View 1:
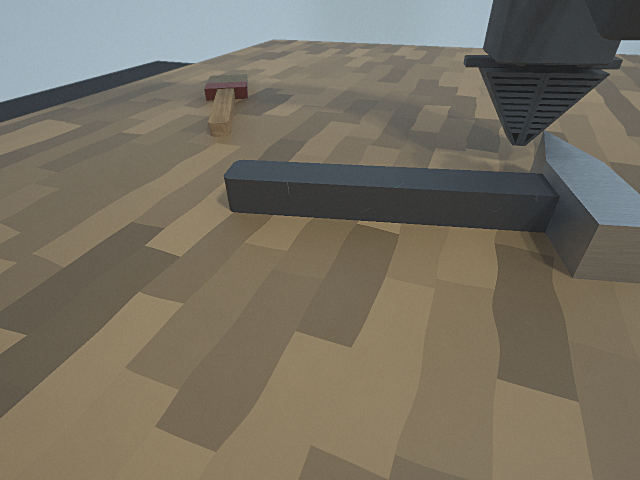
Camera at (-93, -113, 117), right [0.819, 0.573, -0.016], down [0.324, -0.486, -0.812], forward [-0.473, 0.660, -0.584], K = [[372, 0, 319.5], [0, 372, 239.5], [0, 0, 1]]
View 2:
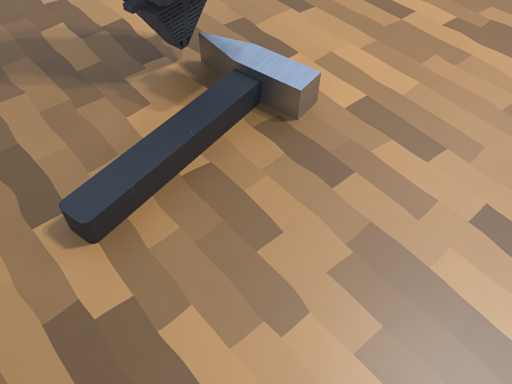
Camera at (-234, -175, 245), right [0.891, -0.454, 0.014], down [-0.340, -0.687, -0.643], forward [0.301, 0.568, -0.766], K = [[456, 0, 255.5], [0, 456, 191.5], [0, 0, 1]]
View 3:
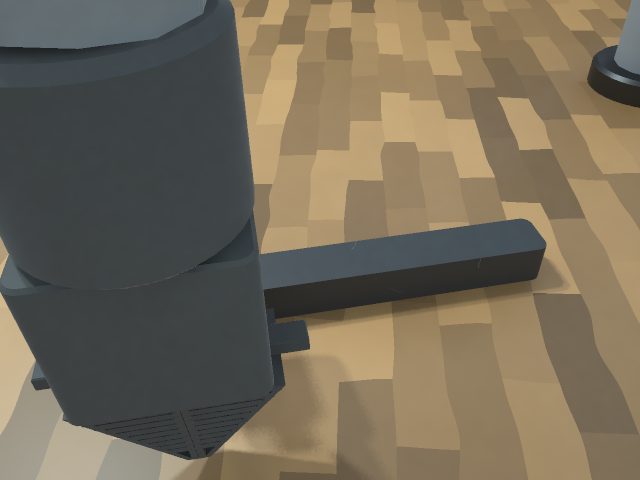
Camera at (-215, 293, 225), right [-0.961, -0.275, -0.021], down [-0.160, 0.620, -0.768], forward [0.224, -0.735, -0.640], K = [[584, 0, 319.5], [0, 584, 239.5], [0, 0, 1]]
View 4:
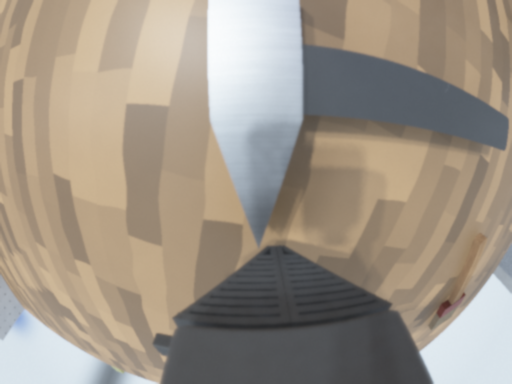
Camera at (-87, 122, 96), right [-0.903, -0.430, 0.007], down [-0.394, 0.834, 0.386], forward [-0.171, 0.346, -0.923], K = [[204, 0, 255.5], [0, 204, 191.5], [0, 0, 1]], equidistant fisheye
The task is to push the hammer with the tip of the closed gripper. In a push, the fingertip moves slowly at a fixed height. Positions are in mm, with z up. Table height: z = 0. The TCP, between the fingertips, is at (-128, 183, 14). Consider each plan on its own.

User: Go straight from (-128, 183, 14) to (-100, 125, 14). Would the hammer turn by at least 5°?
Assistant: Yes

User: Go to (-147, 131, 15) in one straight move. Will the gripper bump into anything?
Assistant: No.

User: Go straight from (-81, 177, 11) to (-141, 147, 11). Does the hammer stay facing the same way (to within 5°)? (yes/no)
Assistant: no

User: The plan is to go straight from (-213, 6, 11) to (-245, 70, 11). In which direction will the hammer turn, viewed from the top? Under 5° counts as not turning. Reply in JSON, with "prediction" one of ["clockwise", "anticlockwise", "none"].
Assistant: {"prediction": "clockwise"}

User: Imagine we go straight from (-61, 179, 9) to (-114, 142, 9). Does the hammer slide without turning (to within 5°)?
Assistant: No

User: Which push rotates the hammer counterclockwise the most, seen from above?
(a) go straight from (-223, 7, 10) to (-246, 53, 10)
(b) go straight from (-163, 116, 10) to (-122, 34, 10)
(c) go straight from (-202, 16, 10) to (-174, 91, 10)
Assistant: (b)

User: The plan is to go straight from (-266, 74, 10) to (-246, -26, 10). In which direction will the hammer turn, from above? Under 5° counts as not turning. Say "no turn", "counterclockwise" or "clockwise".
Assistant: counterclockwise

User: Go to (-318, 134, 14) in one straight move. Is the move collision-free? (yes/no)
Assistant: yes
